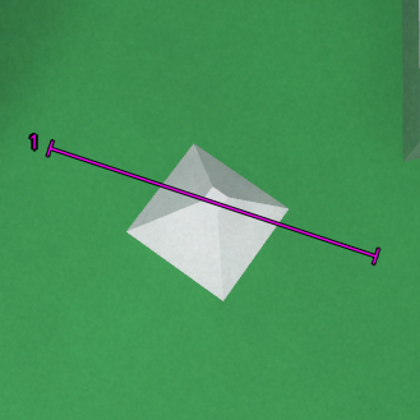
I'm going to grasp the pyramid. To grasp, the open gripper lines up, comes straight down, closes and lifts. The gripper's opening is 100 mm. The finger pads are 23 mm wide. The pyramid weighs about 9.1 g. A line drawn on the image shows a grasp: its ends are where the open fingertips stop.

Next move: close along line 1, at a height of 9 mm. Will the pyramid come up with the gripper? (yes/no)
no
